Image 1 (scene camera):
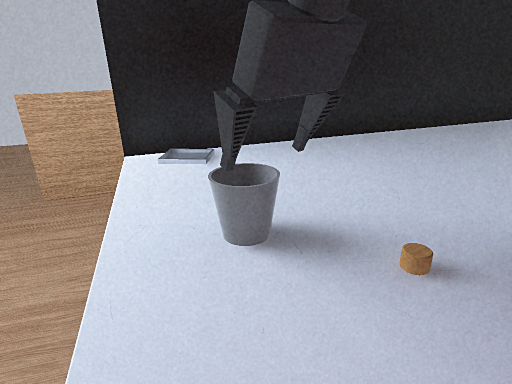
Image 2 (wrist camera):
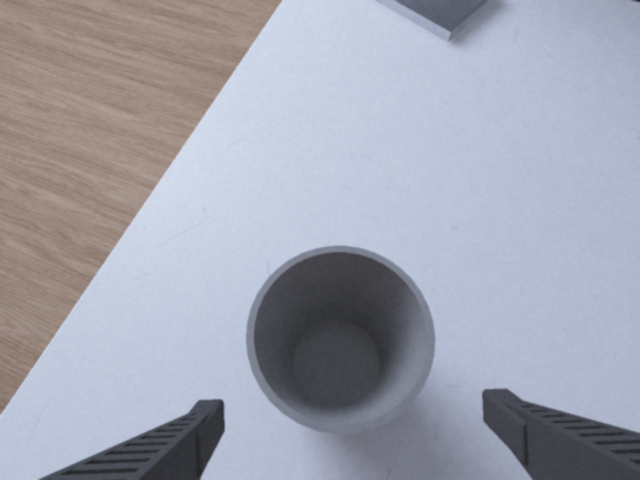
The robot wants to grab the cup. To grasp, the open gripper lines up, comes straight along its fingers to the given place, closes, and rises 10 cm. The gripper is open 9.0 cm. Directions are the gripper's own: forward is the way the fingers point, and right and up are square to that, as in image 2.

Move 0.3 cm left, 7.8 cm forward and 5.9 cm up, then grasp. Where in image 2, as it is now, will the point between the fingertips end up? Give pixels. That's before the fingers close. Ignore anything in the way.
(331, 245)

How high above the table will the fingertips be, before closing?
6.1 cm

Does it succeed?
No.

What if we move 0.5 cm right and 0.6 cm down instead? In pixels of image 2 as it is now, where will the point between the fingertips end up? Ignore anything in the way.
(368, 427)

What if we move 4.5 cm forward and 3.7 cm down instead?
(348, 454)

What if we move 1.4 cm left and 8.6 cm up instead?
(304, 169)

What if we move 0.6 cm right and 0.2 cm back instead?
(372, 410)
